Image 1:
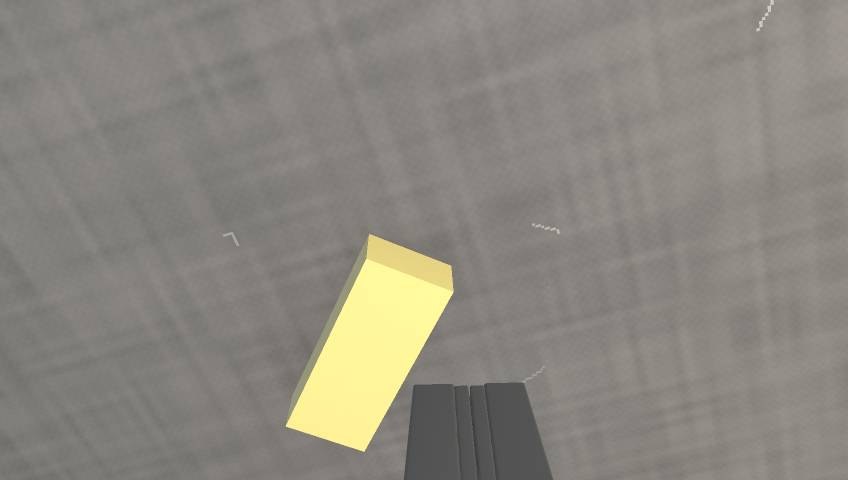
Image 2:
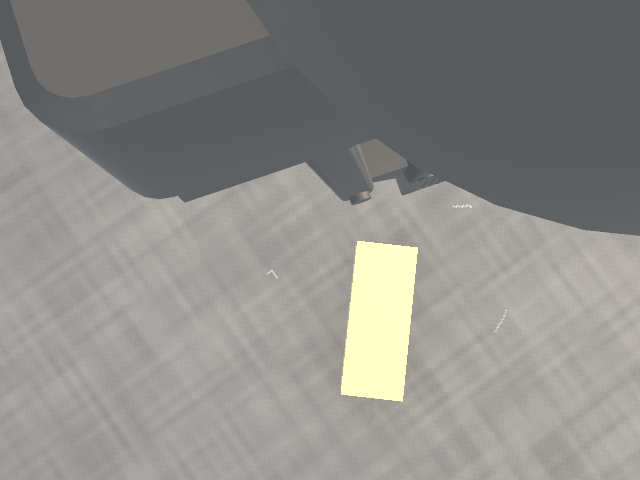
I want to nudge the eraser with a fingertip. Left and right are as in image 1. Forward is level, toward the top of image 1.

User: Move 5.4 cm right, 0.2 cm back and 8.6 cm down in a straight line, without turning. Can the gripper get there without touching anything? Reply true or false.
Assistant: false
